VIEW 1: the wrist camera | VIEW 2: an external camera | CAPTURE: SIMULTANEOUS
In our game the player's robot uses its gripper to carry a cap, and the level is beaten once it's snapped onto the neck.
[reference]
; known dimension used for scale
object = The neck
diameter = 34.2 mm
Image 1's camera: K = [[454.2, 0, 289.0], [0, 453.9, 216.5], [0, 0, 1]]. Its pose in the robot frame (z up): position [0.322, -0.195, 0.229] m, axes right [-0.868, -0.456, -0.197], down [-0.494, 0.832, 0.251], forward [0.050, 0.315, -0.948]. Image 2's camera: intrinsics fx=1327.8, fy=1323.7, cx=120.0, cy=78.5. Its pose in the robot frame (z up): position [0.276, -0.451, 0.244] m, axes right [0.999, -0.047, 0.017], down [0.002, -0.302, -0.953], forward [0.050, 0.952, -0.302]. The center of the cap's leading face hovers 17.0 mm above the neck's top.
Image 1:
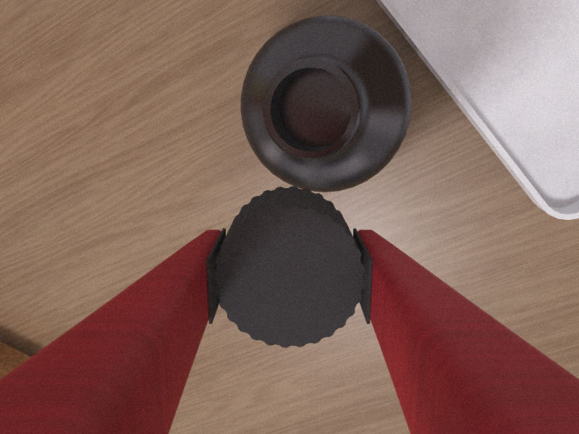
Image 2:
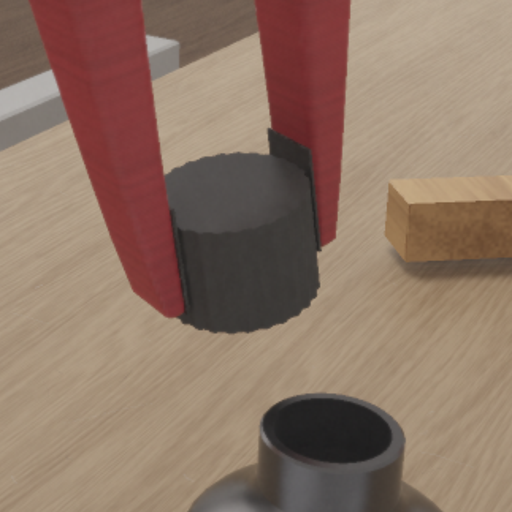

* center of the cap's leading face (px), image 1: (289, 246)
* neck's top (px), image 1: (310, 110)
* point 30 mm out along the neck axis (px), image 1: (293, 113)
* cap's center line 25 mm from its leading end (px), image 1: (289, 274)
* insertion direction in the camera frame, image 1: [0.20, -0.25, 0.95]
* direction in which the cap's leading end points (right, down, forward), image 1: [0.00, -0.24, 0.97]
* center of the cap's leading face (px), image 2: (240, 287)
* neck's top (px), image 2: (332, 429)
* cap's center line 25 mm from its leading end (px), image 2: (229, 204)
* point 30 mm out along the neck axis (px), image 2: (340, 315)
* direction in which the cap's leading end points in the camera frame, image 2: [0.15, 0.90, 0.40]
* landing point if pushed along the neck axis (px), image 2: (237, 345)
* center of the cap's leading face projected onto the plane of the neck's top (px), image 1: (298, 232)
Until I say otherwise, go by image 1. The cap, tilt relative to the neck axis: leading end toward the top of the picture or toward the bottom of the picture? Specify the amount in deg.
down, 0.8°
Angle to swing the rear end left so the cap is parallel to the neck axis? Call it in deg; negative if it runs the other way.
11.4
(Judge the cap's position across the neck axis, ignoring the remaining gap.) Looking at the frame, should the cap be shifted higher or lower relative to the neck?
Higher
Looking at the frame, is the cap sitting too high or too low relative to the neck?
Too low
